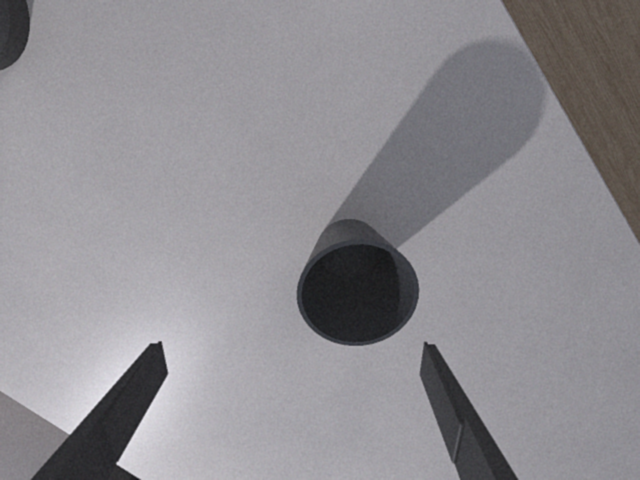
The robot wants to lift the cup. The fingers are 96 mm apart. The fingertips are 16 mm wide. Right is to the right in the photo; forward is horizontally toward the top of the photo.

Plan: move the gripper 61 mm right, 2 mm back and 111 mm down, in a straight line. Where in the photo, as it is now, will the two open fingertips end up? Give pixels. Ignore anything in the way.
[324, 247] and [464, 248]

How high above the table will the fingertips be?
71 mm

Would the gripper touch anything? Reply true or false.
true

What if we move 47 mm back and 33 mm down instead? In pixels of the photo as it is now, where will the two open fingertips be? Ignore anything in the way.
[208, 386] and [393, 387]

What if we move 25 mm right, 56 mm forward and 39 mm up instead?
[159, 271] and [626, 273]

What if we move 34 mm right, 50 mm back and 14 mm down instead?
[270, 421] and [474, 422]

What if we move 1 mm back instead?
[166, 360] and [420, 360]

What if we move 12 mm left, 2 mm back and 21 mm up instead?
[102, 408] and [402, 409]

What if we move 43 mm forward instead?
[143, 253] and [435, 253]
